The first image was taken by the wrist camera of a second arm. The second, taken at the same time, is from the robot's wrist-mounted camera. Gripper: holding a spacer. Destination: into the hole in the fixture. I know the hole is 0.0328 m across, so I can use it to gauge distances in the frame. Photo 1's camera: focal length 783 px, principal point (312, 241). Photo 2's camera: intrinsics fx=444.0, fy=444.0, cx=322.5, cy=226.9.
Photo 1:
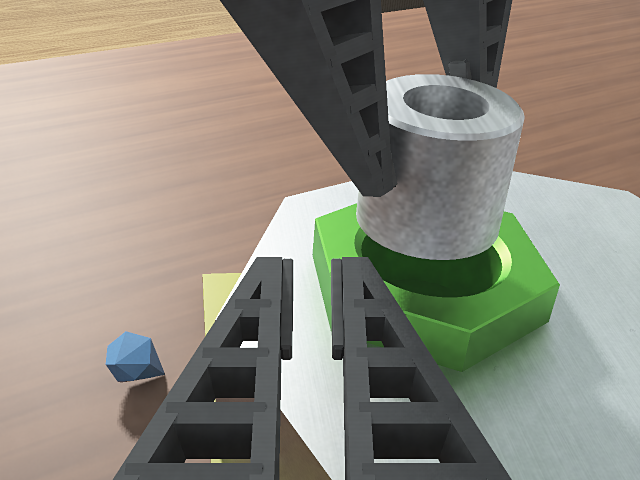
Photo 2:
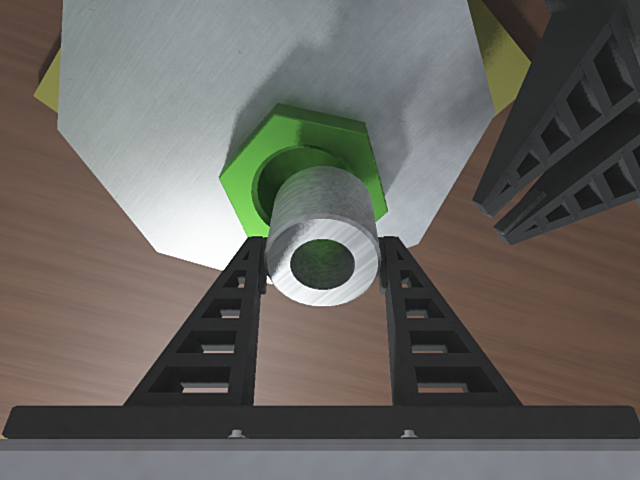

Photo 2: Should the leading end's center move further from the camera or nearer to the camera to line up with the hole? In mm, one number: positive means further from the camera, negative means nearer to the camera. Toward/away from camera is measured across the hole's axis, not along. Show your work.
Photo 2: leading end at (323, 210), hole at (305, 195)
Photo 1: leading end at (427, 219), hole at (432, 248)
Let g be the gap along the axis, d the offset away from photo 2's camera, and s the offset to the right in photo 2
s ≈ 6.2 mm
In photo 2 it looks 4.4 mm out along the axis: 0.48 g + 0.88 d - 0.04 s = 4.4
In photo 1 it looks 6.1 mm out along the axis: 0.84 g + 0.27 d - 0.48 s = 6.1
Solving: g = 11.0 mm, d = -0.7 mm
So: 0.7
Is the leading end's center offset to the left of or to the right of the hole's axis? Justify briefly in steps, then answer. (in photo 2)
Leading end at (323, 210), hole at (305, 195)
Gap along the axis ≈ 11.1 mm
Pushed straight in, it lands at (323, 193)
Its miss has a component of 18.4 px to the right
Scale that way ≈ 2.98 px/mm
Offset = 18.4 / 2.98 = 6.2 mm
So: Right
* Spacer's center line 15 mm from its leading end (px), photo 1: (437, 157)
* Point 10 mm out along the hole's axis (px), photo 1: (439, 212)
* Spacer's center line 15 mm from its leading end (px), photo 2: (323, 238)
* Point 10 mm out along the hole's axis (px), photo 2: (304, 210)
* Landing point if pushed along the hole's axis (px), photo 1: (419, 260)
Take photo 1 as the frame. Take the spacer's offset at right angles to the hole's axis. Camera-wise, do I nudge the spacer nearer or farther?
farther
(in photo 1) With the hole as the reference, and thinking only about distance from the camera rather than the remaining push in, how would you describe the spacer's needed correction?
Further from the camera
